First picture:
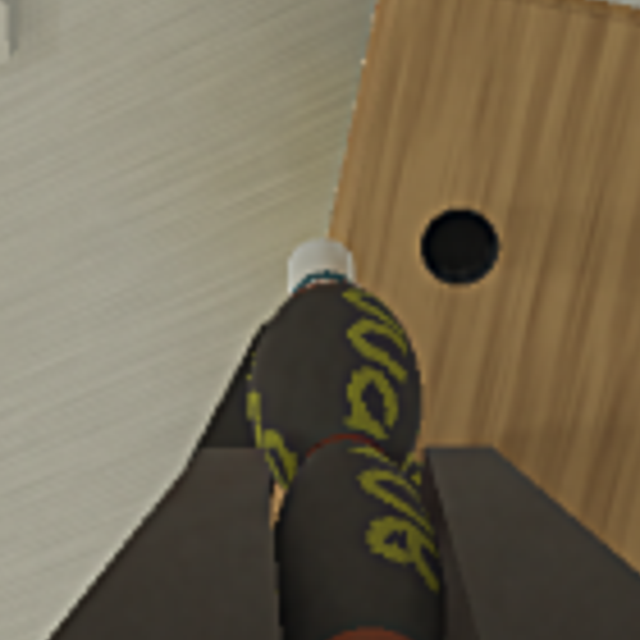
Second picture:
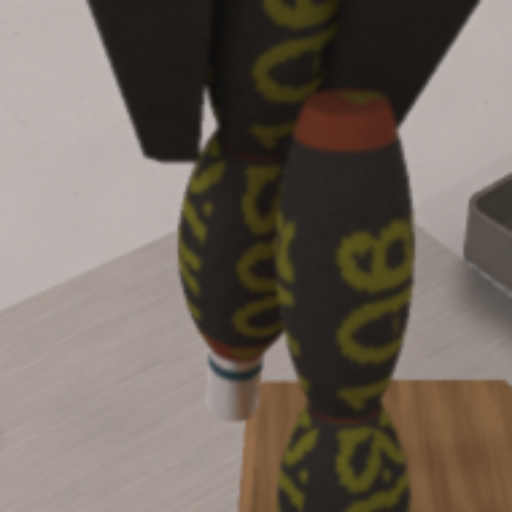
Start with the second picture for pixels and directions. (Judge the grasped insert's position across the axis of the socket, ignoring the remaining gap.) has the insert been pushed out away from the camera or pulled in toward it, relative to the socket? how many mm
pulled in toward the camera, 2.3 mm

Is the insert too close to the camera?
Yes.

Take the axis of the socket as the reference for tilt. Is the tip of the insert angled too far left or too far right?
Too far left

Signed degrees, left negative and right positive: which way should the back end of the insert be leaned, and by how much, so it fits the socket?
-7.0°

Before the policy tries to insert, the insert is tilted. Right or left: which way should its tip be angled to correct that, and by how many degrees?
Right, 7.0 degrees

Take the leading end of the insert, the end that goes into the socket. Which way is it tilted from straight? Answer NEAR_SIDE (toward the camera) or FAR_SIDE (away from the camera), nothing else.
FAR_SIDE

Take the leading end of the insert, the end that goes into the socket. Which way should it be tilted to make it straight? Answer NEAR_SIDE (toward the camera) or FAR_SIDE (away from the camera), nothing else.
NEAR_SIDE

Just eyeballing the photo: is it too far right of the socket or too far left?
It's too far left.
